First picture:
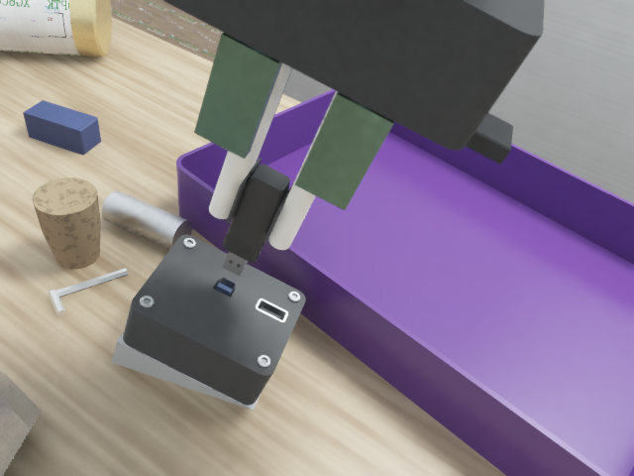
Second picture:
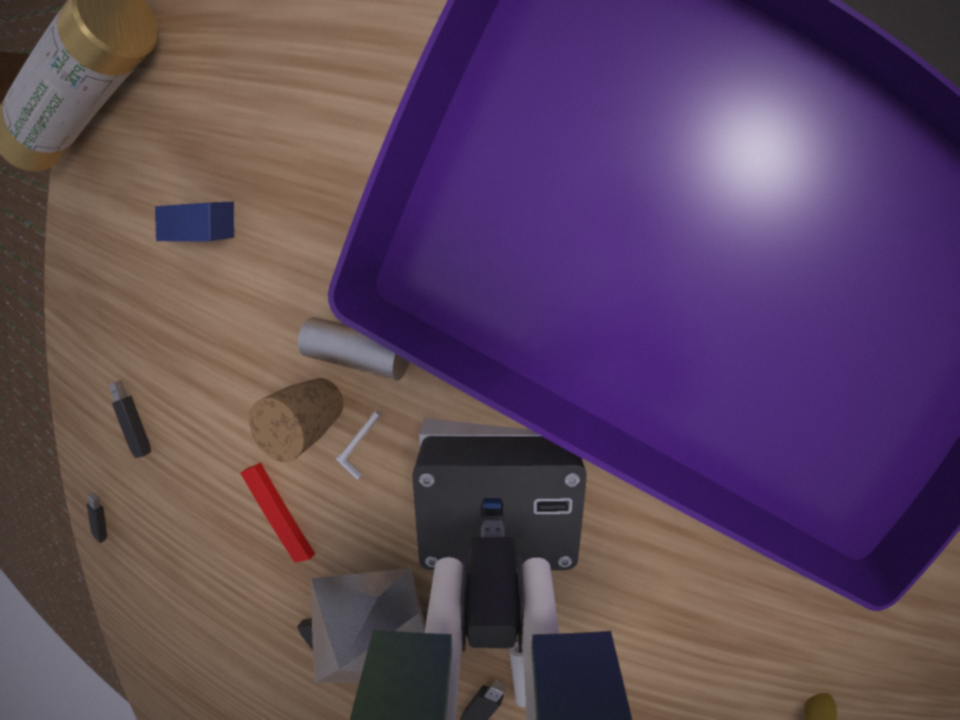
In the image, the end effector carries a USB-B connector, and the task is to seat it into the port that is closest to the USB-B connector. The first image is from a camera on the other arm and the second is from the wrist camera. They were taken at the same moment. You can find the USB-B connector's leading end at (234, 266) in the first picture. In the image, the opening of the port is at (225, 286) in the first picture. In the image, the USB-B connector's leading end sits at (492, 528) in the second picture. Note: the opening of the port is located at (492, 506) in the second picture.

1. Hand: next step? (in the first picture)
It's lined up and straight, so slide it straight in.
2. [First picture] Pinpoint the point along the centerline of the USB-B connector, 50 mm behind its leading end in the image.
(270, 181)
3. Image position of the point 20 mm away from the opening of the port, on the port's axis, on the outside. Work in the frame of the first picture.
(237, 257)
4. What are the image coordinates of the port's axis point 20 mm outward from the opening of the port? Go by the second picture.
(491, 538)
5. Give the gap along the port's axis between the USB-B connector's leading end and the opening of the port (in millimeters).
14.2 mm
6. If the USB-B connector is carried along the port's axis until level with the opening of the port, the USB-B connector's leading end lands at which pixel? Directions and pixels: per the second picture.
(492, 506)
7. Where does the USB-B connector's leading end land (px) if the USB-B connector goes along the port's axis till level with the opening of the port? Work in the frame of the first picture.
(226, 286)
